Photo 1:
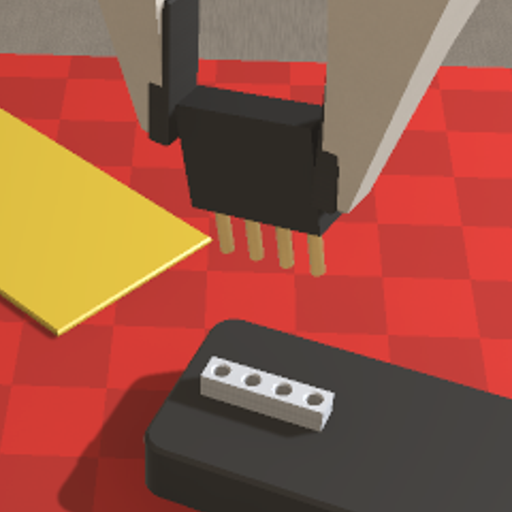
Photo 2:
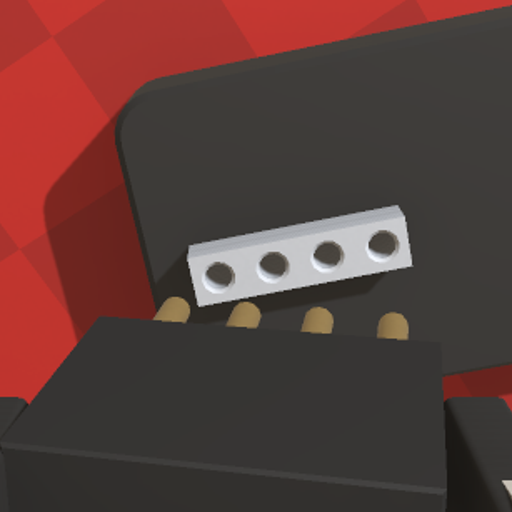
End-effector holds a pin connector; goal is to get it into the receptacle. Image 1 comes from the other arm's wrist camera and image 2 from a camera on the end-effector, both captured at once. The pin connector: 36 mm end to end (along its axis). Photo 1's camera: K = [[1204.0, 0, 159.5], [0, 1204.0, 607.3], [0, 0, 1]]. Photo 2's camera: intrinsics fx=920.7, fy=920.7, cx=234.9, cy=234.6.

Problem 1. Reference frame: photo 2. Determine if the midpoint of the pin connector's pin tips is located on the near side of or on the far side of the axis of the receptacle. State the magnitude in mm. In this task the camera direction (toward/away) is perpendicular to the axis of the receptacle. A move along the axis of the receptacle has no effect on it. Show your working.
Photo 2: leading end at (282, 317), receptacle at (300, 262)
Photo 1: leading end at (271, 260), receptacle at (266, 384)
Let g be the gap along the axis, d the offset away from photo 2's camera, and s the offset to the right in photo 2
s ≈ -3.3 mm
In photo 2 it looks 5.6 mm out along the axis: 0.32 g + 0.95 d + 0.04 s = 5.6
In photo 1 it looks 27.1 mm out along the axis: 0.74 g - 0.64 d - 0.22 s = 27.1
Solving: g = 31.6 mm, d = -4.6 mm
So: 4.6 mm to the near side
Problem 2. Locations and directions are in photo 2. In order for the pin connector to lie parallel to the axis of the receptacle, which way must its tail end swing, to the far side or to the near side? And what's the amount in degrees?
1° to the near side
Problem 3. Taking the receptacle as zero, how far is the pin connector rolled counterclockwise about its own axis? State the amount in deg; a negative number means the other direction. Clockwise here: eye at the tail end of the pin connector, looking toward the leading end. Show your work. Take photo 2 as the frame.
Across its leading end, its midline runs from (164, 308) to (406, 326)
Matched to the receptacle, that would run from (167, 330) to (405, 303)
So it's rolled about 11° clockwise
So: -11
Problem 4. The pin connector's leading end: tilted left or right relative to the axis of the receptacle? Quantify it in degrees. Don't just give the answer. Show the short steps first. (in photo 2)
Leading end at (282, 317)
30 mm back along its center line: (229, 472)
If it were straight, that would be at (301, 460)
The difference has a component of 73.2 px left
At about 12.62 px/mm, that's 73.2 / 12.62 = 5.8 mm
Its tail end leans asin(5.8 / 30) = 11° that way, so its leading end points right
So: 11° right
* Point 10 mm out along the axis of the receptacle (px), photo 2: (305, 286)
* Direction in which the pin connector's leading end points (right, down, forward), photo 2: [0.19, -0.33, 0.93]
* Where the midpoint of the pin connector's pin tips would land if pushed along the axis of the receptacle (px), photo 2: (271, 234)
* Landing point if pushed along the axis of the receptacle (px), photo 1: (262, 367)
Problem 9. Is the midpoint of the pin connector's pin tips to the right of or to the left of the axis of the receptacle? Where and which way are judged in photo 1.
Left
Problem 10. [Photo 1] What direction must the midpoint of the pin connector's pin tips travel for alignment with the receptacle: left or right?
Right
